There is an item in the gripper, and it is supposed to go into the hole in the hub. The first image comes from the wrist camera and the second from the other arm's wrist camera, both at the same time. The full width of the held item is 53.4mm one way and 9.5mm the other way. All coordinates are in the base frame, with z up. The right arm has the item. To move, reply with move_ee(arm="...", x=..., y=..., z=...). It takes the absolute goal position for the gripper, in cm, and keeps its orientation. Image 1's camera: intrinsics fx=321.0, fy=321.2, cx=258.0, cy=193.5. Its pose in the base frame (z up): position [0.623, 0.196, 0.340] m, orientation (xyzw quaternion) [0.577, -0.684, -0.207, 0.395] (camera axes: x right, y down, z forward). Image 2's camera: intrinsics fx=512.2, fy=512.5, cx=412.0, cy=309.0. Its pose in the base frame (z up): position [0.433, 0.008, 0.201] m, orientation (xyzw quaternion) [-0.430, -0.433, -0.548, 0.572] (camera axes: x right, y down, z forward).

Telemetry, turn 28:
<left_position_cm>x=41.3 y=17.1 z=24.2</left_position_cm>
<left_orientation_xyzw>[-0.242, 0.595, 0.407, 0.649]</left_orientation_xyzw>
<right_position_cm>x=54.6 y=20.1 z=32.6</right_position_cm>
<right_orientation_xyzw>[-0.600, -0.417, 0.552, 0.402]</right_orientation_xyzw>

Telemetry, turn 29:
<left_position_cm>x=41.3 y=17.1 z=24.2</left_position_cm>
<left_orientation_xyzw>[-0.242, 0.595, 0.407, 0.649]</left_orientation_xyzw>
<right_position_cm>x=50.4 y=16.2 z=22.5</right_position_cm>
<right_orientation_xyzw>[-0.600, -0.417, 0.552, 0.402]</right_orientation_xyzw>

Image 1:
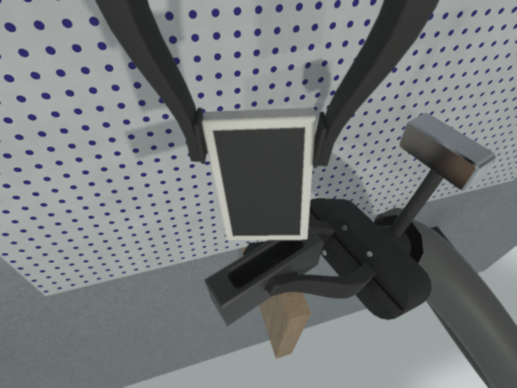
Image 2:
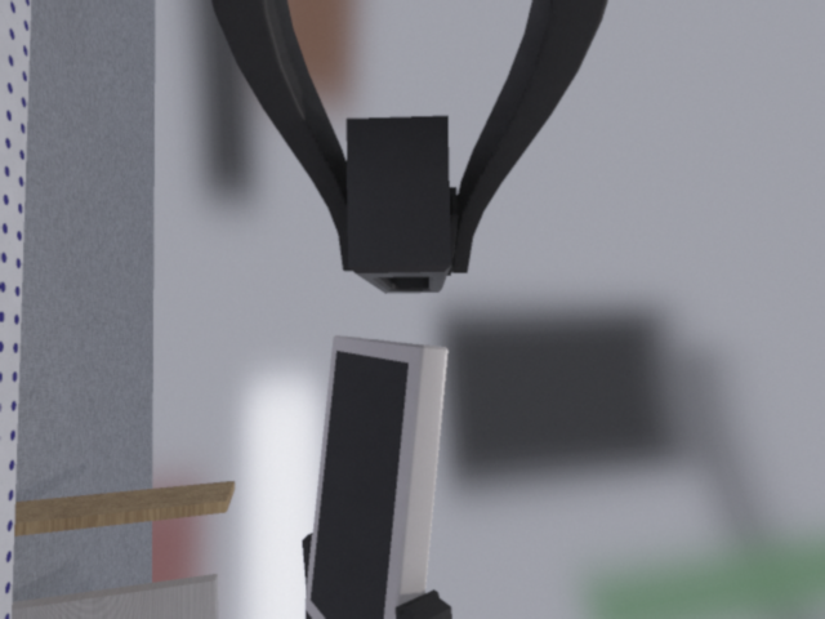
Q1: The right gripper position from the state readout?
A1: x=50.4 y=16.2 z=22.5

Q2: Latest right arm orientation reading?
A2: [-0.600, -0.417, 0.552, 0.402]

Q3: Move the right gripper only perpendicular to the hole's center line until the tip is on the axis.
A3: move_ee(arm="right", x=50.4, y=16.5, z=23.3)
